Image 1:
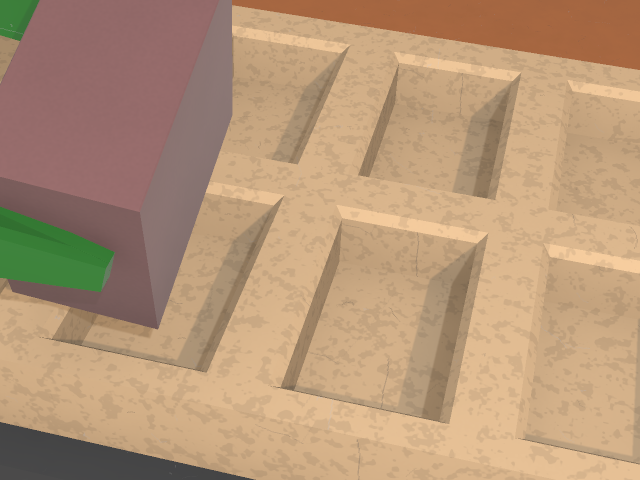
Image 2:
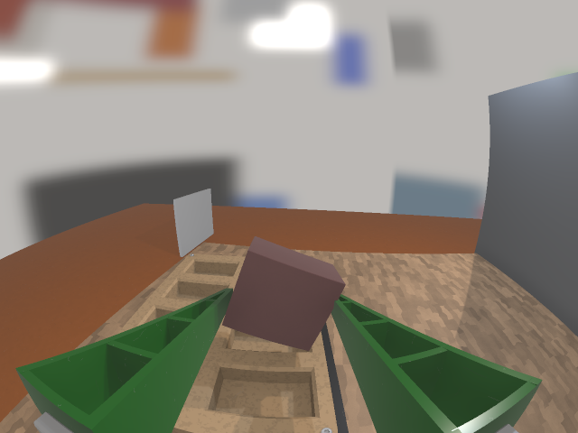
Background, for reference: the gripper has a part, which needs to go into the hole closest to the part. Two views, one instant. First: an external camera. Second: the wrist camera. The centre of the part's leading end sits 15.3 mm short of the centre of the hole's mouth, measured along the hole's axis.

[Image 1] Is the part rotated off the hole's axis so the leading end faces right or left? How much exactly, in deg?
2 degrees right
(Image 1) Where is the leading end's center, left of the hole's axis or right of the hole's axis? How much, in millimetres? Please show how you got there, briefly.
Leading end at (127, 199), hole at (170, 260)
Gap along the axis ≈ 15.3 mm
Pushed straight in, it lands at (132, 254)
Its miss has a component of 37.0 px left
Scale that way ≈ 4.67 px/mm
Offset = 37.0 / 4.67 = 7.9 mm
Answer: 7.9 mm left
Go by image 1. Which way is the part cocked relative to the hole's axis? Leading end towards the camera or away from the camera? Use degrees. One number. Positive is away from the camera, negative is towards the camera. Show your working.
If it were straight, the part would be seen about 52° from end-on
It's seen about 30° from end-on
Its rear end leans 52 - 30 = 22° towards the camera, so its leading end points away from the camera
Answer: 22
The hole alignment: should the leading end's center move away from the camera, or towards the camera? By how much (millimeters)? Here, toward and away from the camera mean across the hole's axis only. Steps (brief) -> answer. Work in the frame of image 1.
Image 1: leading end at (127, 199), hole at (170, 260)
Image 2: leading end at (267, 325), hole at (268, 333)
Let g be the gap along the axis, d the offset away from image 1's camera, and s the offset to the right in image 1
s ≈ -7.9 mm
In image 1 it looks 13.2 mm out along the axis: 0.75 g + 0.66 d + 0.01 s = 13.2
In image 2 it looks -0.3 mm across the axis (right is positive): -0.96 d - 0.29 s = -0.3
Solving: g = 15.3 mm, d = 2.7 mm
Answer: 2.7 mm towards
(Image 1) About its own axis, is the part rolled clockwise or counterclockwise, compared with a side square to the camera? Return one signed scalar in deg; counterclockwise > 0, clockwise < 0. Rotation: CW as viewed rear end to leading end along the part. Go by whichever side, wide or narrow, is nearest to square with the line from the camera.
-27
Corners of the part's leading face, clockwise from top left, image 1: (100, 82), (232, 115), (158, 330), (12, 292)
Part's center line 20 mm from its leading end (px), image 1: (119, 148)
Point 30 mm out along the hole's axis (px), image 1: (163, 147)
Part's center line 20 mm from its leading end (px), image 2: (278, 300)
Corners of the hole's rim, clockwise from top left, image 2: (234, 317), (306, 319), (309, 350), (225, 346)
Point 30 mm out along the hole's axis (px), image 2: (266, 299)
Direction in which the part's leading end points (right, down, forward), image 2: [-0.37, 0.92, 0.12]
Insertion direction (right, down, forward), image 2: [-0.02, 0.97, 0.25]
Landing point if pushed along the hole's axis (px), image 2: (268, 341)
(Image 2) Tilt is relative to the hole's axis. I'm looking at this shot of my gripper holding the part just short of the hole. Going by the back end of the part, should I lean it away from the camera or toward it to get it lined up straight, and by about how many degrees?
Toward the camera, 5°
